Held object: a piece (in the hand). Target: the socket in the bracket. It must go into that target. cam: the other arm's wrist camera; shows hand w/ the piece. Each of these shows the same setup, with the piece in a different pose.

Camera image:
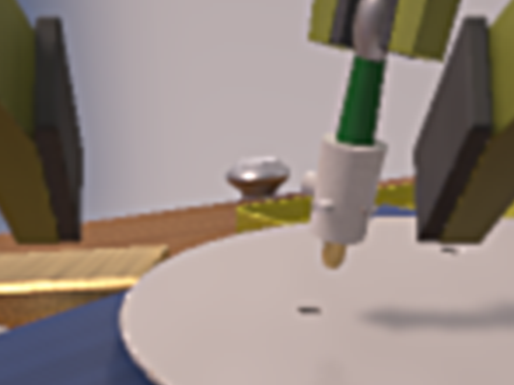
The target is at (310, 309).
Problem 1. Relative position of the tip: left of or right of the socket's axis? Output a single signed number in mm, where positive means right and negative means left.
3.6
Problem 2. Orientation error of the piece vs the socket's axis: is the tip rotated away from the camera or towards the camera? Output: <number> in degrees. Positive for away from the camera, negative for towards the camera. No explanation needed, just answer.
4
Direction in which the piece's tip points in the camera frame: [-0.12, 0.86, 0.50]
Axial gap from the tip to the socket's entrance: 11.0 mm

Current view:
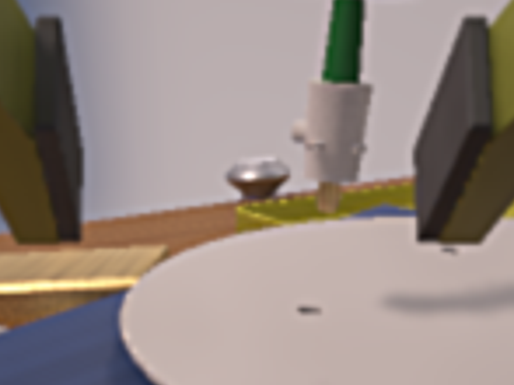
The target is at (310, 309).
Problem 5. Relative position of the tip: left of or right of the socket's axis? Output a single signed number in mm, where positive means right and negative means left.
1.8
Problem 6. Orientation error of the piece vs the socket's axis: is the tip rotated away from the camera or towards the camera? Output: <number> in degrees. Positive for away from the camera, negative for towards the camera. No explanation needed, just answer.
-3
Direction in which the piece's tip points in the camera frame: [-0.06, 0.92, 0.40]
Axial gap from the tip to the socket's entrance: 20.4 mm

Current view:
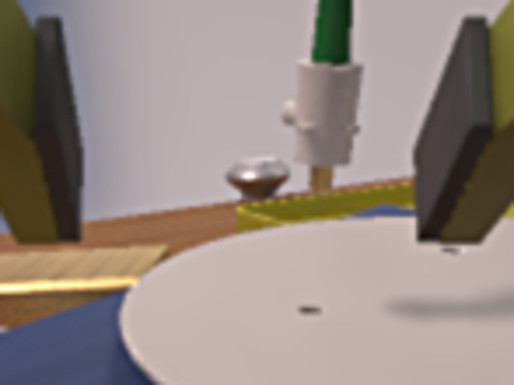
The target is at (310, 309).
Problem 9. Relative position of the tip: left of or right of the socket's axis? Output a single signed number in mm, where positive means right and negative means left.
0.0
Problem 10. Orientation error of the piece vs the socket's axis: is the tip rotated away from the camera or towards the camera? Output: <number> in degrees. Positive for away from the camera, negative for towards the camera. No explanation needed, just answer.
0
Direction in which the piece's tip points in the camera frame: [-0.03, 0.90, 0.44]
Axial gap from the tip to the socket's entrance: 24.5 mm

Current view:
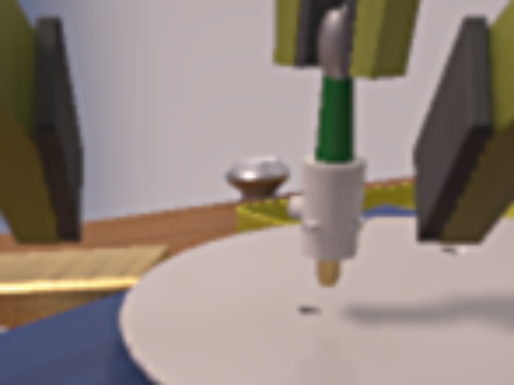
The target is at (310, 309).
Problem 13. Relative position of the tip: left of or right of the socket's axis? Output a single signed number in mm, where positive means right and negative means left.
3.2
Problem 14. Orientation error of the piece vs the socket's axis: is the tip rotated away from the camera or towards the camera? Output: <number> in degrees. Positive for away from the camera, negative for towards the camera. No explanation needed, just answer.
1
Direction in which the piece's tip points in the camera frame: [0.00, 0.89, 0.45]
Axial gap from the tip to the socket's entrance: 6.5 mm

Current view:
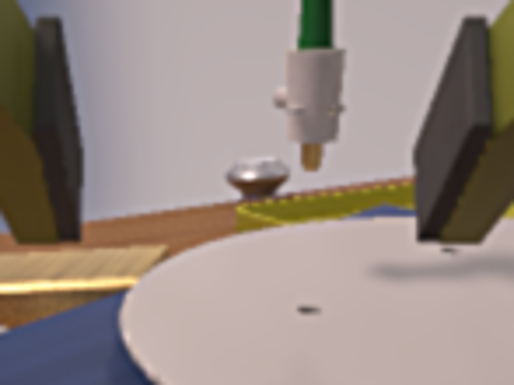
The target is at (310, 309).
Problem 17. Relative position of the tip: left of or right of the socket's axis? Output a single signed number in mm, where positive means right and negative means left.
-2.3
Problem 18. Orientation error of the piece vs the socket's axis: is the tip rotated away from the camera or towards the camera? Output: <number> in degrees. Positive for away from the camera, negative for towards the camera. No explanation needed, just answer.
-2
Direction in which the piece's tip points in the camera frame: [0.01, 0.91, 0.41]
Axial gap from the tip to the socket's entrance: 24.0 mm
